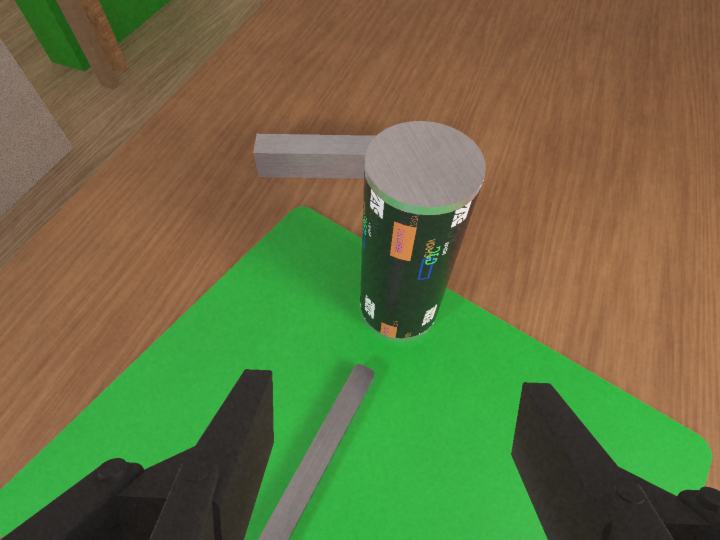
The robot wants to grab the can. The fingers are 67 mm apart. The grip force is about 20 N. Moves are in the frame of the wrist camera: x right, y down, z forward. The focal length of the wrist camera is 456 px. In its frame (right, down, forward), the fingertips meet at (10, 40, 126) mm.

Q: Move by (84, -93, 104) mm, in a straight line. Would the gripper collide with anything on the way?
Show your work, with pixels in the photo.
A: Path of the gripper's tip: (394, 414) to (544, 163)
Height above the table: 149 mm to 114 mm
After 98 mm, a finger hits the can at (425, 206).
Answer: Yes
